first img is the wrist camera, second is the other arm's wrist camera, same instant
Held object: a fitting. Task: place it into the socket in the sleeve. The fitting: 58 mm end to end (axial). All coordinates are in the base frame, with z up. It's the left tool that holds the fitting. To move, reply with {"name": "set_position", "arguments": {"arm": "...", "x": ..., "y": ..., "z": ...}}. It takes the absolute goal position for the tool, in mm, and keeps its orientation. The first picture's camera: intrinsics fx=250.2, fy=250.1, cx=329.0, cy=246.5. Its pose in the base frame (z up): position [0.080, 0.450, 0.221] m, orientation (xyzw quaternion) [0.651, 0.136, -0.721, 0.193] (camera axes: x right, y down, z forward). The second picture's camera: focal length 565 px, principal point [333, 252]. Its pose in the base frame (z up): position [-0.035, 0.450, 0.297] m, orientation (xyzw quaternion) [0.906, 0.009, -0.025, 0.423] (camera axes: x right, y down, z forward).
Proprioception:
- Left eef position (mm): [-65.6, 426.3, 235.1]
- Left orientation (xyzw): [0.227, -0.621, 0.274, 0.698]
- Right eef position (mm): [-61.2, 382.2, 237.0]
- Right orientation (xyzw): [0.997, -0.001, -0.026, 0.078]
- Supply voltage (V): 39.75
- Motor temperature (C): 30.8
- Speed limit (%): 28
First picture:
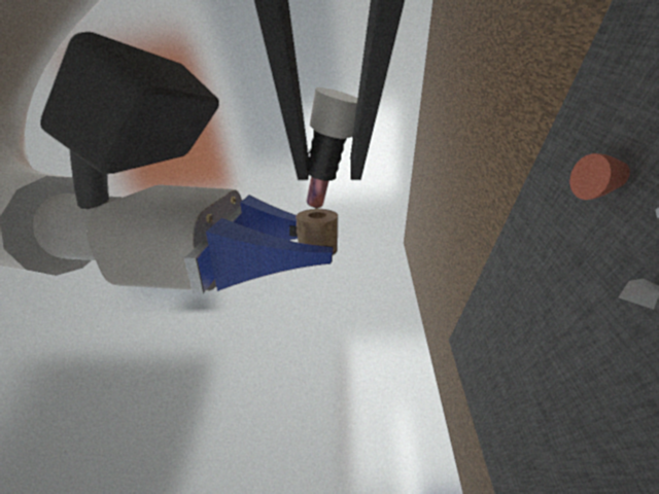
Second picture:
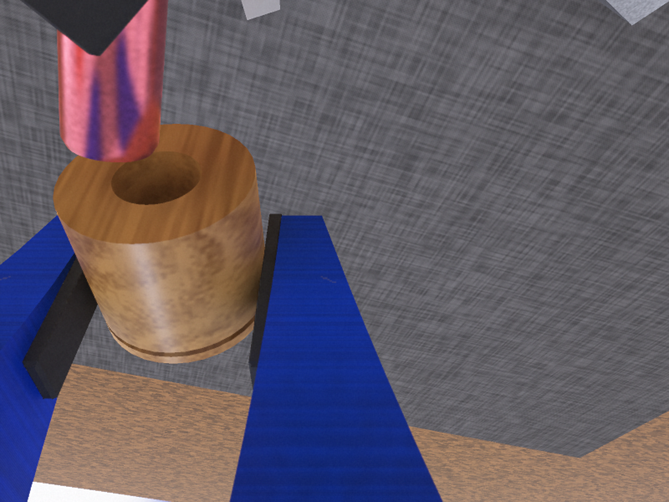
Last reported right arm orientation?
[0.997, -0.001, -0.026, 0.078]
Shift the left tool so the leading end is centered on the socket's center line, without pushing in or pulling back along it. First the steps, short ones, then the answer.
Now at [-65.6, 426.3, 235.1]
Move by [3.7, -0.2, -1.9]
x: -65.6 + 3.7 = -61.9
y: 426.3 - 0.2 = 426.1
z: 235.1 - 1.9 = 233.2
So: {"name": "set_position", "arguments": {"arm": "left", "x": -61.9, "y": 426.1, "z": 233.2}}
